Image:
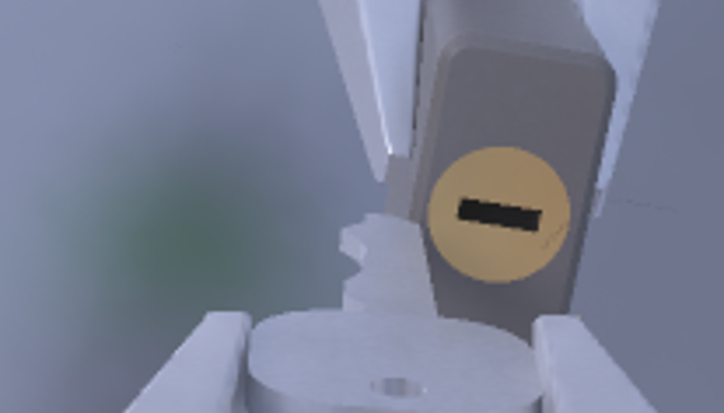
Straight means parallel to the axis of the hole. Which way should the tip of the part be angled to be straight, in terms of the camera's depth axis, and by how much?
Toward the camera, 2.8°
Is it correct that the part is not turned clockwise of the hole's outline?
Yes
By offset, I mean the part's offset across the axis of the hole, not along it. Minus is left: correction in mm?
12 mm
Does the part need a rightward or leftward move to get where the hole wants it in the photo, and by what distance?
Rightward, 12 mm
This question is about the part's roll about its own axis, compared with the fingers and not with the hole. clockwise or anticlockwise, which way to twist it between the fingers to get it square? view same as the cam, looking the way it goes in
anticlockwise
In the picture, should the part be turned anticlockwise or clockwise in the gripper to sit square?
anticlockwise
